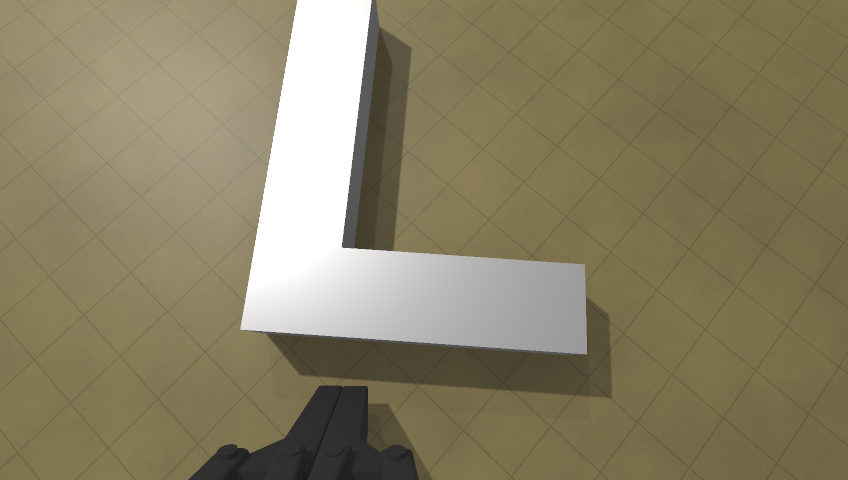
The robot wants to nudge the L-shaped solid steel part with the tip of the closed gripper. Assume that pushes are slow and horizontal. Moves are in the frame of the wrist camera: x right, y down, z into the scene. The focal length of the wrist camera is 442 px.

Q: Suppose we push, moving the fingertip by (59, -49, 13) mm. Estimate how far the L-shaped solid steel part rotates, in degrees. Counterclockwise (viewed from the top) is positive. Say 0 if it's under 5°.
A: 27

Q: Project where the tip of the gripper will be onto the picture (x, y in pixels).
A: (512, 261)

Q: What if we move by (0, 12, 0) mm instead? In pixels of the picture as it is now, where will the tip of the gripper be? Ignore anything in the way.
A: (343, 444)
